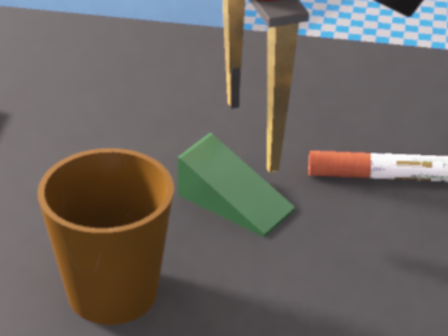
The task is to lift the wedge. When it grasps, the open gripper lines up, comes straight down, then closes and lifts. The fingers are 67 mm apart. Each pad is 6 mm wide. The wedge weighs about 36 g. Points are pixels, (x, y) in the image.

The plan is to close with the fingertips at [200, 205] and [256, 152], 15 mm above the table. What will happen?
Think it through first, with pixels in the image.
Way in: clear.
The fingers overlap it by 7 mm from their tips.
Width at the pads: 33 mm
Once gripped, the pads press on it head-on.
Weight: about 36 g
Center of mass: [224, 184], 2 mm horizontally from the middle of where it's gripped
The pads can hold that.
Answer: It's held firmly, and lifts cleanly.
